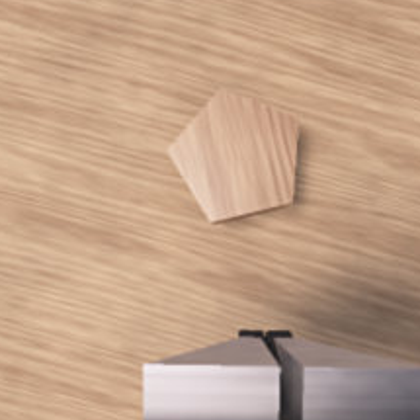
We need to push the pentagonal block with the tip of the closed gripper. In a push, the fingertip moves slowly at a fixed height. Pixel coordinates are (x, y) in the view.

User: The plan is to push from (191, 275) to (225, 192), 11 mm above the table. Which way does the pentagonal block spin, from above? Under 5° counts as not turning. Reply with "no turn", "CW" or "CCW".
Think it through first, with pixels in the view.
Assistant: In the view, it goes mostly up.
The center of mass is at (237, 161).
The push's line passes through the center of mass.
Pushing up, through the center of mass, slides it with almost no turn.
Answer: no turn
